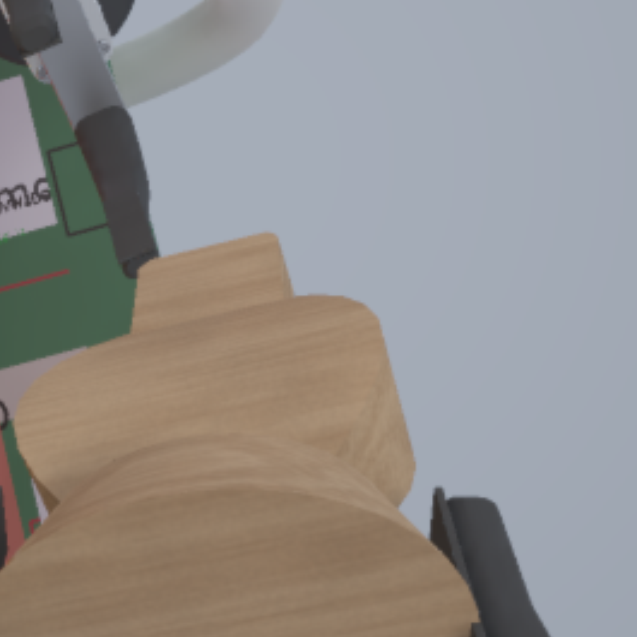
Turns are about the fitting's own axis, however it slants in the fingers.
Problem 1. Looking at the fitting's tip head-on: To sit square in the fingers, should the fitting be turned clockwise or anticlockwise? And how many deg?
16° anticlockwise
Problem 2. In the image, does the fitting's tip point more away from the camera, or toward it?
away
